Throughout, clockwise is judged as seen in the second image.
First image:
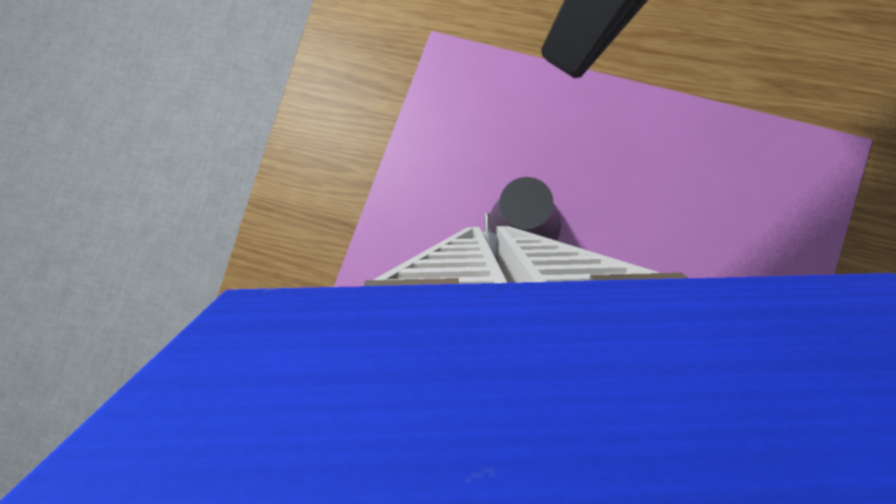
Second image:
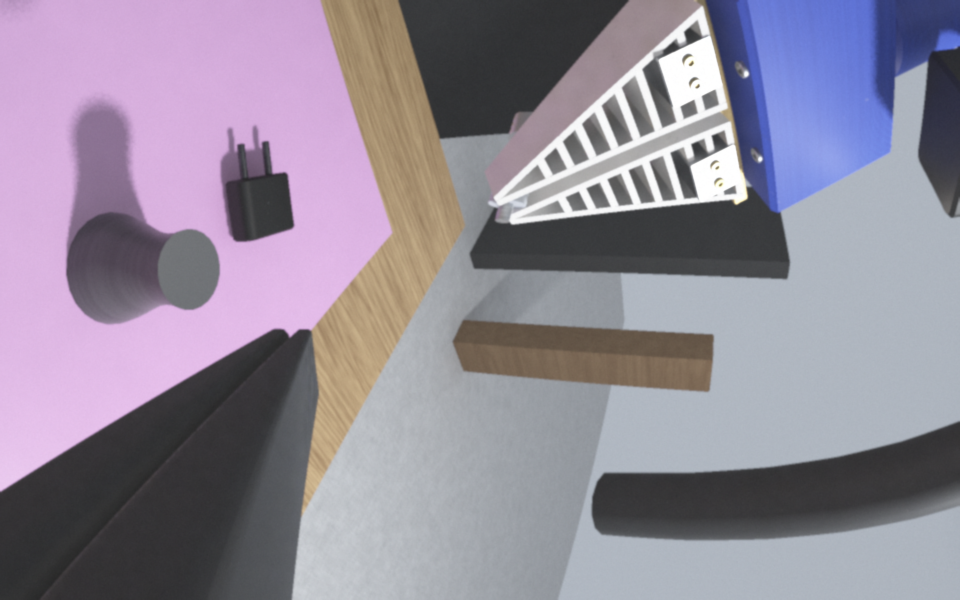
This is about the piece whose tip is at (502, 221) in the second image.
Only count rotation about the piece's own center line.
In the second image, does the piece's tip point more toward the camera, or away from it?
Toward
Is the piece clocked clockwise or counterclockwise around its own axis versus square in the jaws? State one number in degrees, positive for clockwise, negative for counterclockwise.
15
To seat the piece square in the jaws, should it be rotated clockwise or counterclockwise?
Counterclockwise
